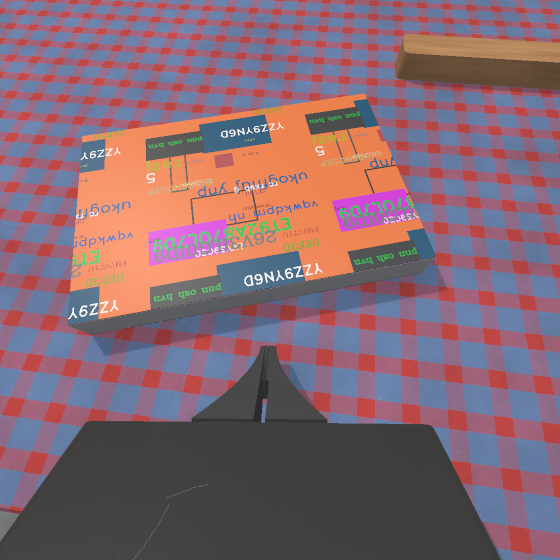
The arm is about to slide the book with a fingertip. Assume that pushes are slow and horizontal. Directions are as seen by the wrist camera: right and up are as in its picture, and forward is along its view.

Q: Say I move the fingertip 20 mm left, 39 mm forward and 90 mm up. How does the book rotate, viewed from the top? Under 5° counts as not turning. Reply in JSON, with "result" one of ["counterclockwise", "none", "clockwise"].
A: {"result": "none"}

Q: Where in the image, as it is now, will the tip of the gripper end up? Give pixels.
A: [241, 211]

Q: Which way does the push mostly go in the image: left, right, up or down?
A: up

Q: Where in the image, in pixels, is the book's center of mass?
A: [242, 201]
